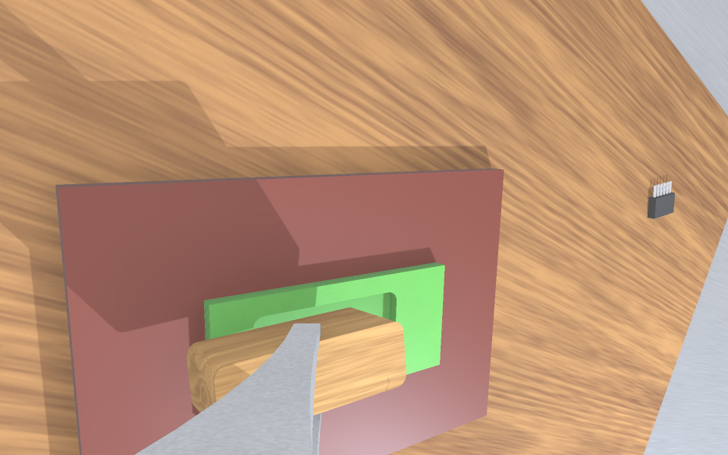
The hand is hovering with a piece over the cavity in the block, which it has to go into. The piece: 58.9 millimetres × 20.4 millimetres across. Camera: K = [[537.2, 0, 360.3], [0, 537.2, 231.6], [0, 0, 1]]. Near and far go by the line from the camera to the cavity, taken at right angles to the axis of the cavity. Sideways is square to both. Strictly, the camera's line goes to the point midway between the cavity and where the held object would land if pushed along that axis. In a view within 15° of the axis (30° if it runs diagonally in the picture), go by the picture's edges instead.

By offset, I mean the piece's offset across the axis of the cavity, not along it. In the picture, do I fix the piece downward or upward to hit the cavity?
Fix it upward in the picture.
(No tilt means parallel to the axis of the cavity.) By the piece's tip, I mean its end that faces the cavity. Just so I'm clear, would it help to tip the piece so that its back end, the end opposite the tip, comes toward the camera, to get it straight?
No
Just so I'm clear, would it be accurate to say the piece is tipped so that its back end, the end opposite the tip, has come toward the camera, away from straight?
Yes
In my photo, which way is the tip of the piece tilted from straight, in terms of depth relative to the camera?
Away from the camera
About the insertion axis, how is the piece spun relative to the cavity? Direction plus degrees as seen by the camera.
CCW 1.8°
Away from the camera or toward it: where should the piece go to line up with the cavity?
Away from it
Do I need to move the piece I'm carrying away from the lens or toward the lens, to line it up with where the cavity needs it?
I need to move it away from the lens.
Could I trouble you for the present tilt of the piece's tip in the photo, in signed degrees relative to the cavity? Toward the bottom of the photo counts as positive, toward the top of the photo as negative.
+4.4°
